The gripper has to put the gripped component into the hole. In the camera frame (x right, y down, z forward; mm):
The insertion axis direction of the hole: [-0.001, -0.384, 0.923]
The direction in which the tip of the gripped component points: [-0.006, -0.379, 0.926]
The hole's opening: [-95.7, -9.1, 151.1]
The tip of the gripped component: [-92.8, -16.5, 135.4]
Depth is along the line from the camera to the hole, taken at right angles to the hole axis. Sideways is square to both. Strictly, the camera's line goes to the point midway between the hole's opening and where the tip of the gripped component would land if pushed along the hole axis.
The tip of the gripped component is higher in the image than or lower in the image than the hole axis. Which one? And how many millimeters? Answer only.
higher, 10 mm
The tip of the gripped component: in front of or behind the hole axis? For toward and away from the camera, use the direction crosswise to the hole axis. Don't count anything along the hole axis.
in front
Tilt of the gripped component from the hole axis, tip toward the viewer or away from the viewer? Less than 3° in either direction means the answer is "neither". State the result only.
neither
